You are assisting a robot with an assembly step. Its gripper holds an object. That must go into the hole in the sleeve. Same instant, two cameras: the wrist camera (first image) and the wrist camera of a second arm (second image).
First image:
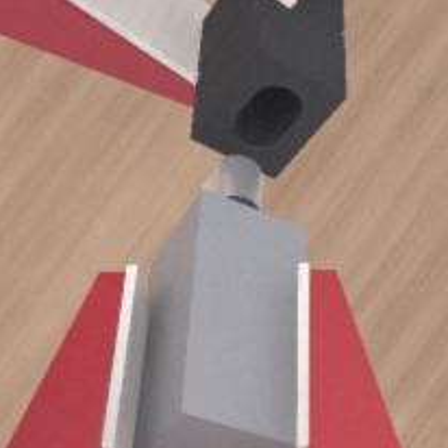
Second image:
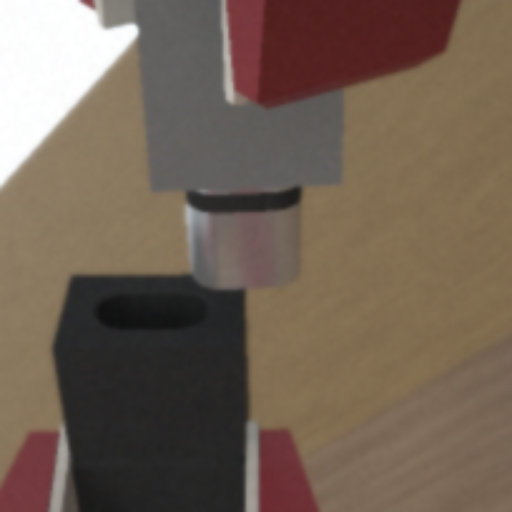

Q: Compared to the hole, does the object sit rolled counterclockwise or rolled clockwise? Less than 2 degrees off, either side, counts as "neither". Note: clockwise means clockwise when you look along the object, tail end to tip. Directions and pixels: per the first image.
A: Counterclockwise
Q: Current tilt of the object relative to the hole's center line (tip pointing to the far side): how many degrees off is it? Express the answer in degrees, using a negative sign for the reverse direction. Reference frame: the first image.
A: 0.0
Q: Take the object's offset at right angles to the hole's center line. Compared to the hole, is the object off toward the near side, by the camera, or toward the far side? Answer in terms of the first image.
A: Toward the far side, 8 mm.
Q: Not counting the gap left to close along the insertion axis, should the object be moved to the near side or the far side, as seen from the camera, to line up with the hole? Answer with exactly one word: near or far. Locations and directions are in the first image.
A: near
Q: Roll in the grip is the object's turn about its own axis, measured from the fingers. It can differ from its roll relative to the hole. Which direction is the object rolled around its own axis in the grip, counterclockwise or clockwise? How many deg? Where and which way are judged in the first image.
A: 30.8 degrees clockwise
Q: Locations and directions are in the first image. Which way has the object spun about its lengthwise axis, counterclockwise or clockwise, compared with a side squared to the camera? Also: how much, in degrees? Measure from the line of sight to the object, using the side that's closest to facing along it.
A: 23.3 degrees clockwise
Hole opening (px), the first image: (267, 118)
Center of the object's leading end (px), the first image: (231, 181)
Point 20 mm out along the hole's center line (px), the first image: (262, 231)
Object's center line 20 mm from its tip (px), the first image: (223, 297)
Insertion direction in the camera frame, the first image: [-0.02, -0.80, 0.60]
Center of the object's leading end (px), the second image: (246, 272)
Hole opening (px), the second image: (152, 309)
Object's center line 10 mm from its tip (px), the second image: (243, 171)
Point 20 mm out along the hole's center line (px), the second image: (133, 103)
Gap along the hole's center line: 4 mm
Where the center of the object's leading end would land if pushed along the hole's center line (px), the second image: (247, 307)
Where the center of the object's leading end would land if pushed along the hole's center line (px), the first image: (232, 161)
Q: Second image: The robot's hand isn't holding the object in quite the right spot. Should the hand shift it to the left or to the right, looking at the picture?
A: It should shift it to the left.
